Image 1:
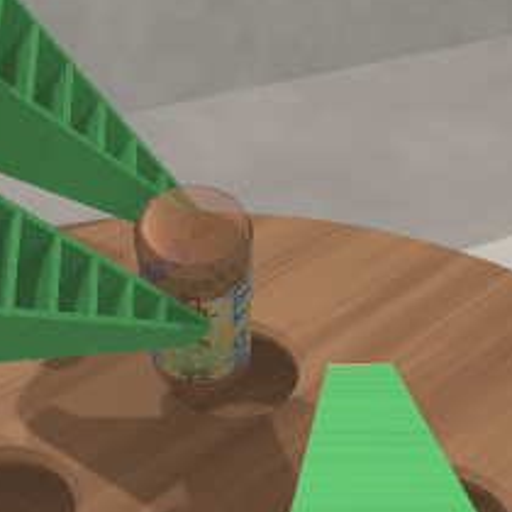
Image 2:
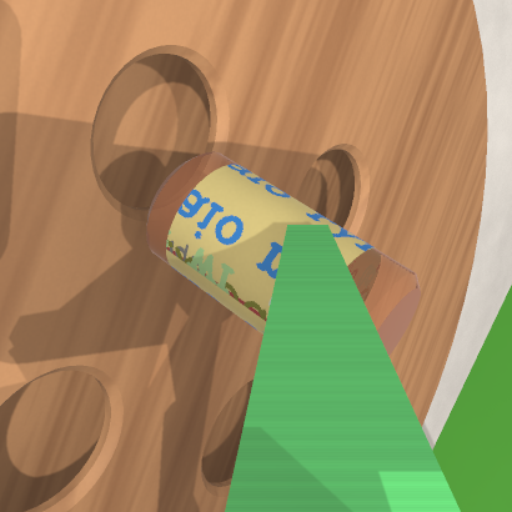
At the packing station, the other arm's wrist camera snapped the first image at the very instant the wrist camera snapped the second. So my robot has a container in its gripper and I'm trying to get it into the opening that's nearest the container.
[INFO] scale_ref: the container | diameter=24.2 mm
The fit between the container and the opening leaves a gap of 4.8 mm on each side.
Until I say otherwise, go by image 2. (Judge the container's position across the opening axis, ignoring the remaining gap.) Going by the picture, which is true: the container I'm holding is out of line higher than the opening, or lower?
lower

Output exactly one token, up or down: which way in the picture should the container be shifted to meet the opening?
up

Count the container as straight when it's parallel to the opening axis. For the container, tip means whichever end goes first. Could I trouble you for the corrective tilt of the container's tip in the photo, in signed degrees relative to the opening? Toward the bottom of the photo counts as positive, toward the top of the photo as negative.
+11°

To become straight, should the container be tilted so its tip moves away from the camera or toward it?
It should be tilted so its tip moves away from the camera.

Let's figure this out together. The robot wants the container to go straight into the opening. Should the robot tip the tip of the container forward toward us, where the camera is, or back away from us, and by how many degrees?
Back away from us, 12 degrees.
